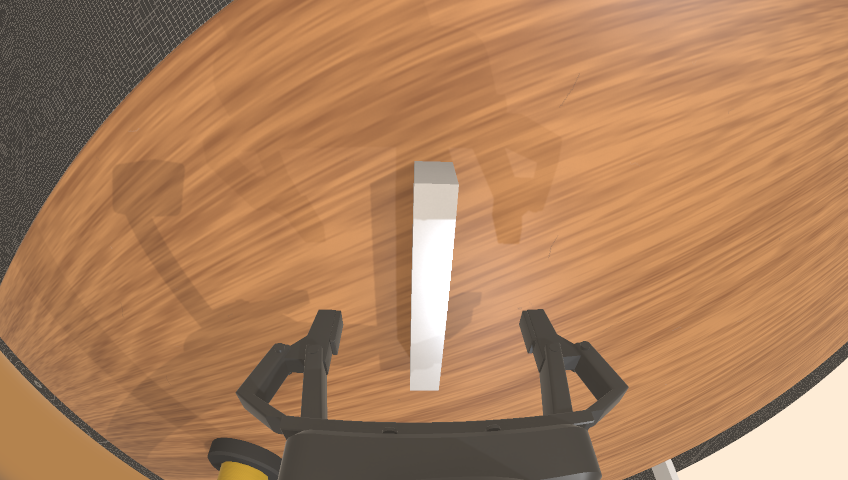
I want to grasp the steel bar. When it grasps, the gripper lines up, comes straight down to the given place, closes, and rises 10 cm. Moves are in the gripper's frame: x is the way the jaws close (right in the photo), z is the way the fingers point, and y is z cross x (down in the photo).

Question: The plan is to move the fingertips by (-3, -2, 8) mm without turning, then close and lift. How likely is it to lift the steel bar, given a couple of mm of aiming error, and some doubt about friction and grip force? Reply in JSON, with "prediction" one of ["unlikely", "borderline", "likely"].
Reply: {"prediction": "borderline"}

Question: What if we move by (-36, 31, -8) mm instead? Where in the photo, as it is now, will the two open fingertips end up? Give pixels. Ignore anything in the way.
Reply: (281, 366) and (443, 372)

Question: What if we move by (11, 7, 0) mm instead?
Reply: (366, 327) and (538, 325)
